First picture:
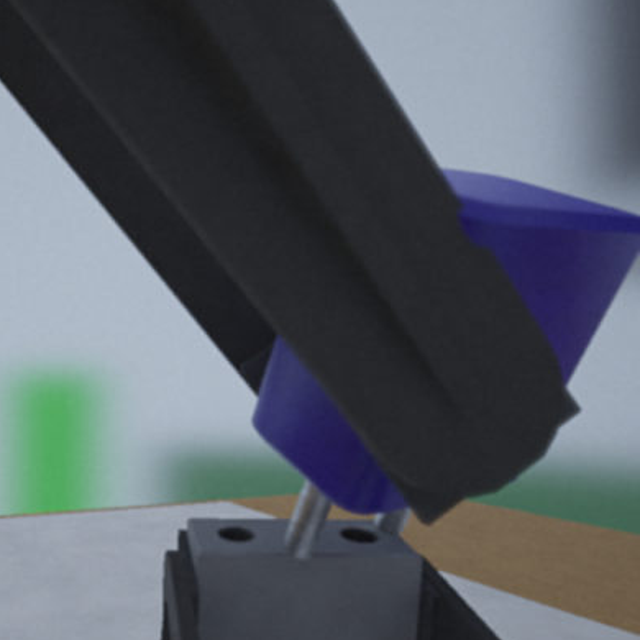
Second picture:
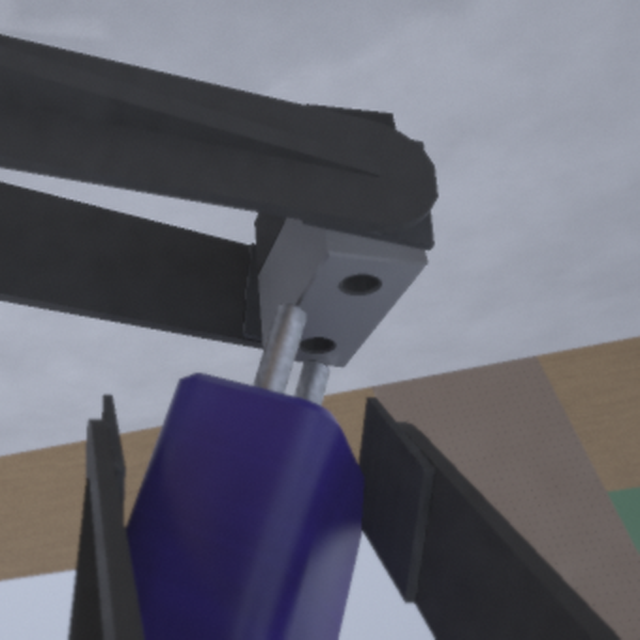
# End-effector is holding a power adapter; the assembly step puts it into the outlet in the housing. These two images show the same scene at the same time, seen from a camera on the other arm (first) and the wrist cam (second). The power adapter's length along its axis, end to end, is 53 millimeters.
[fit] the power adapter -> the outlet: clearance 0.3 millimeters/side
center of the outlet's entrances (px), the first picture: [297, 534]
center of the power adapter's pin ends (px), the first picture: [344, 538]
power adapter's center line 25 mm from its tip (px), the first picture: [404, 395]
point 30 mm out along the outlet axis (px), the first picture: [307, 342]
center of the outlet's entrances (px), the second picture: [337, 317]
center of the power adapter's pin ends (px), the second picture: [305, 338]
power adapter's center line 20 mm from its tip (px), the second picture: [270, 459]
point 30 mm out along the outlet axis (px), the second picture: [367, 526]
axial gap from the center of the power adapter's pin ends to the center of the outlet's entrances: 0.8 mm
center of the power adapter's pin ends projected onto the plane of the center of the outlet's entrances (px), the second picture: [305, 333]
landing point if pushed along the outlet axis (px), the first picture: [343, 543]
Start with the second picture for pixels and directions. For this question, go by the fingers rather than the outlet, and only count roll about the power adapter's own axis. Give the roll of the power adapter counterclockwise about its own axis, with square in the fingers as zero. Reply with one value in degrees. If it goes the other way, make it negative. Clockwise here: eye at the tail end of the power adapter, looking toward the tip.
29
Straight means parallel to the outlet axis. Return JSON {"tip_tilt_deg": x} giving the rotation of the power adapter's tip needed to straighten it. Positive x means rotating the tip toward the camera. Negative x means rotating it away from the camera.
{"tip_tilt_deg": -3}
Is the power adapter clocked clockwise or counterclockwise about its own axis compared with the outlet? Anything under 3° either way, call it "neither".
counterclockwise
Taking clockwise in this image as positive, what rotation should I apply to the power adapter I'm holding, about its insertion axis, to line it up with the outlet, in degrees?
+28°
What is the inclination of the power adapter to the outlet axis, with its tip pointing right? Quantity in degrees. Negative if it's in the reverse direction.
20
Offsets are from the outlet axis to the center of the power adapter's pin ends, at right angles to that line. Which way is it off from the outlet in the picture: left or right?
Left
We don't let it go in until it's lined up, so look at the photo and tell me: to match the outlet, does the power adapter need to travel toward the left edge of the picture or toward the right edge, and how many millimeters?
Toward the right edge, 4.9 mm
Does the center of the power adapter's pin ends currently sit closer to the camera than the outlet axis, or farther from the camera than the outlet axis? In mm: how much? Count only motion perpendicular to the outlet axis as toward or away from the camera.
4.7 mm farther
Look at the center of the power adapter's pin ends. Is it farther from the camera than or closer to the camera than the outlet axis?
farther
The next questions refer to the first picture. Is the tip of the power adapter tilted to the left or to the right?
The tip is tilted to the left.
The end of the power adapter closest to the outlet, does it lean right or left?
It leans left.
